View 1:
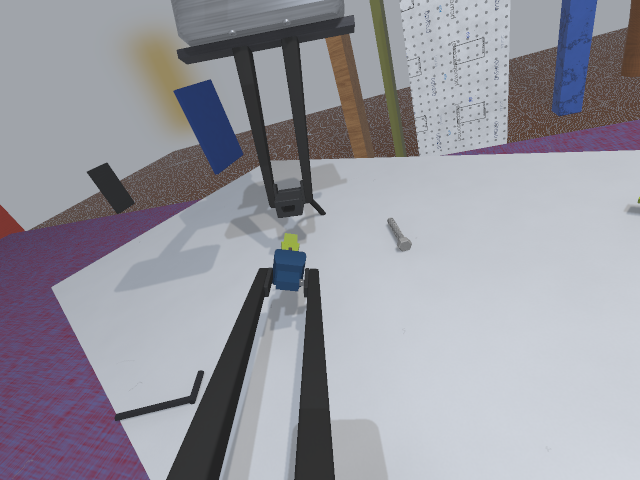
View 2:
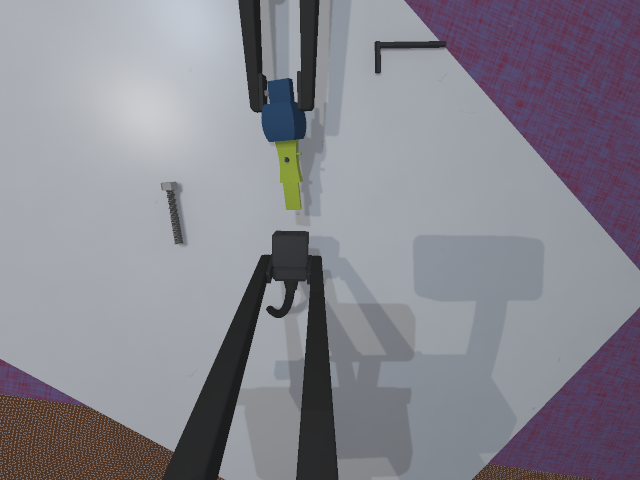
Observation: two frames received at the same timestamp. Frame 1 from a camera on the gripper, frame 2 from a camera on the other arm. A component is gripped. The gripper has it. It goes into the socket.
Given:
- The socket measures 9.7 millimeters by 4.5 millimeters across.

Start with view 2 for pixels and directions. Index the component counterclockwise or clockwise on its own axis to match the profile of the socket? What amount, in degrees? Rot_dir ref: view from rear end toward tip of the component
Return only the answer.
18° counterclockwise
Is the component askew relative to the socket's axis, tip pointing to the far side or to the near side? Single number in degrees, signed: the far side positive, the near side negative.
6
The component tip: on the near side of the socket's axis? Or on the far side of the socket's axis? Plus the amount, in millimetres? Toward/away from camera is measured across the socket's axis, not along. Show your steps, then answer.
View 2: tip at (294, 209), socket at (290, 233)
View 1: tip at (290, 236), socket at (288, 208)
Let g be the gap along the axis, d the offset away from view 2's camera, and s the offset to the right in view 2
s ≈ 2.0 mm
In view 2 it looks 13.2 mm out along the axis: 0.98 g + 0.2 d = 13.2
In view 1 it looks 17.3 mm out along the axis: 0.44 g + 0.77 d + 0.46 s = 17.3
Solving: g = 10.3 mm, d = 15.4 mm
=> 15.4 mm to the far side
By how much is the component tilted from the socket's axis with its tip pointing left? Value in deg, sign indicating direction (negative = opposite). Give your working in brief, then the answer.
Tip at (294, 209)
50 mm back along its center line: (283, 109)
If it were straight, that would be at (294, 111)
The difference has a component of 11.3 px left
At about 2.01 px/mm, that's 11.3 / 2.01 = 5.6 mm
Its rear end leans asin(5.6 / 50) = 6° that way, so its tip points right
=> -6
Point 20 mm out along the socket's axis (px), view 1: (284, 222)
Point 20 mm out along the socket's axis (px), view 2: (290, 193)
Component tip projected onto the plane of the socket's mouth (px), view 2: (294, 227)
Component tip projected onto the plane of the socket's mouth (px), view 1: (292, 228)
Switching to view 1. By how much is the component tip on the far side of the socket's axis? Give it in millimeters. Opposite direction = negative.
14.4
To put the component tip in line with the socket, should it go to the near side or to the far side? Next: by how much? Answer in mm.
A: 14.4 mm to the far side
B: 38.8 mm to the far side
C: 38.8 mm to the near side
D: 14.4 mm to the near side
D
